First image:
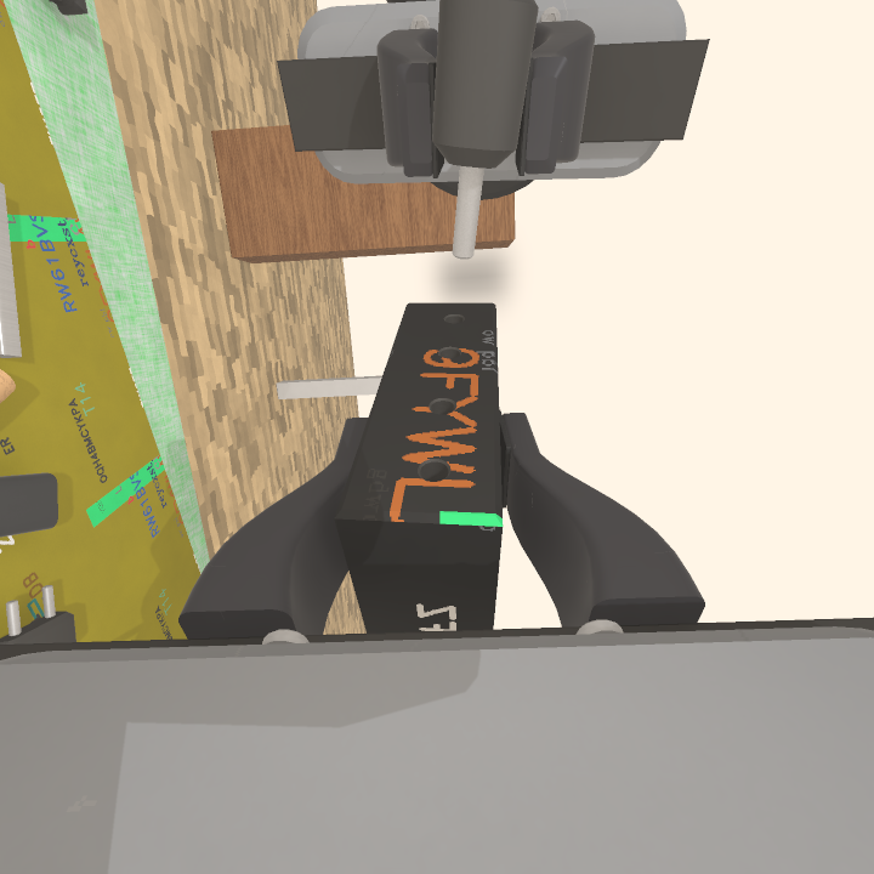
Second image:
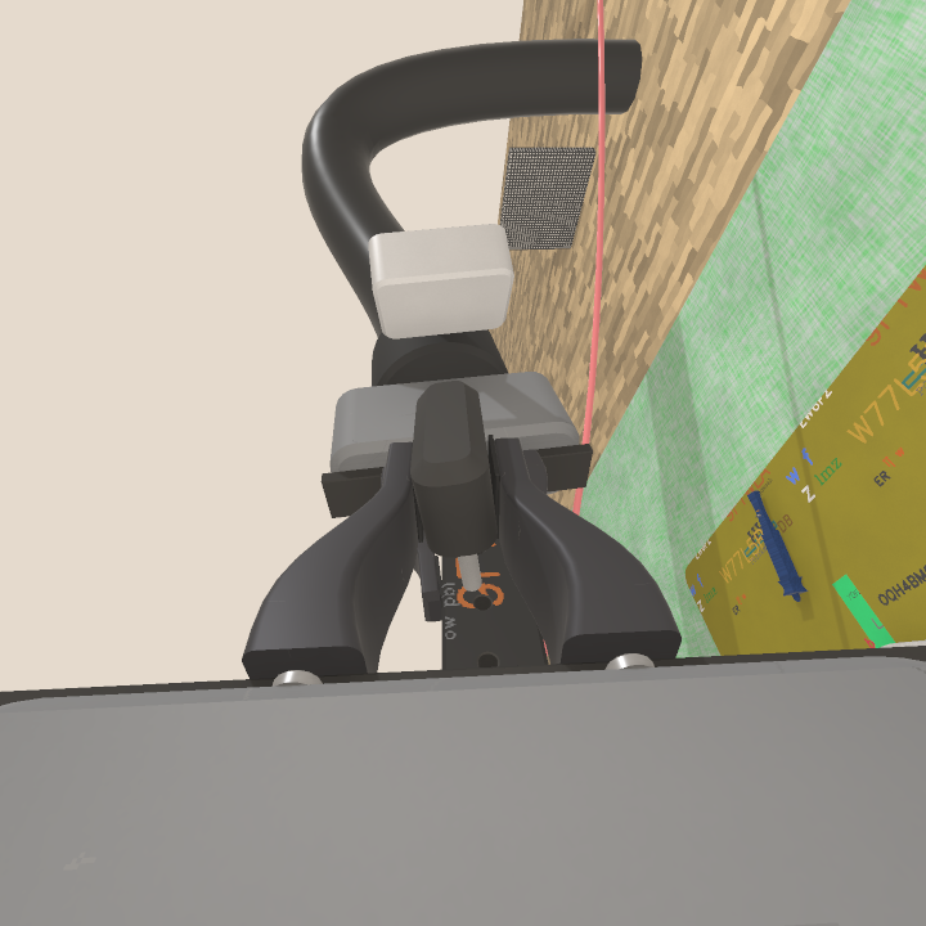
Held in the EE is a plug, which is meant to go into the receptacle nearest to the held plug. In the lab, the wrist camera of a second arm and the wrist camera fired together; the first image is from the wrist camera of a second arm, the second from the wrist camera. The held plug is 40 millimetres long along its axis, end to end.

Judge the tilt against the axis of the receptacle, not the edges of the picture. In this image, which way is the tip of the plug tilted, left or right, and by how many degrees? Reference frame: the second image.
Right, 6.0 degrees
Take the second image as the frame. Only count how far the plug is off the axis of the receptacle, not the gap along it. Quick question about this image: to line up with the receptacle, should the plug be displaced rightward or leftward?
It should be displaced rightward.
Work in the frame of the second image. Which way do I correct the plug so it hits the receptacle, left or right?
right
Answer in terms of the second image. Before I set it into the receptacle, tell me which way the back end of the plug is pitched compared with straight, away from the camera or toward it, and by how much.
Toward the camera by 1.6°
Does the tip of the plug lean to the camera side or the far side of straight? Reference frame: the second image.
It leans to the far side, by 1.6°.
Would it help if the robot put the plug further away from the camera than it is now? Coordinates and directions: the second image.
No
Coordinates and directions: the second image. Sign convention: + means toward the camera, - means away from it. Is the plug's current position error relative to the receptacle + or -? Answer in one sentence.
The error is -.
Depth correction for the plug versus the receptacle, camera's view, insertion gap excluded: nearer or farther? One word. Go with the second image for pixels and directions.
nearer
